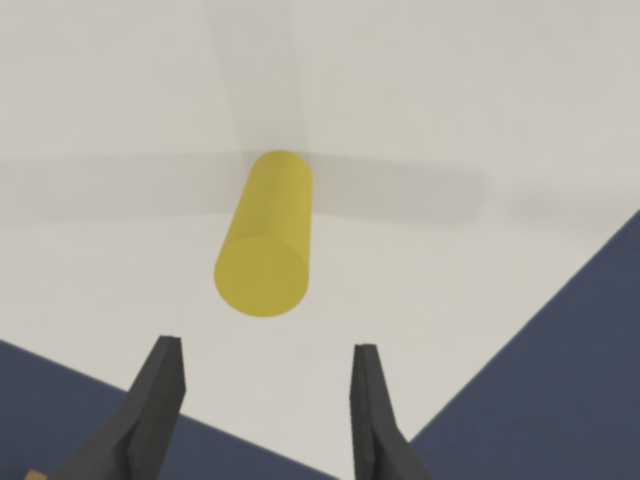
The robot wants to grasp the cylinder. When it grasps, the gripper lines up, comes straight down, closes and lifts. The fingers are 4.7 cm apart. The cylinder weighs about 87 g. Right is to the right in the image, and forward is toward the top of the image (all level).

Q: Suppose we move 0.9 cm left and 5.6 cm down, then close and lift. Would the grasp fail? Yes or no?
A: No
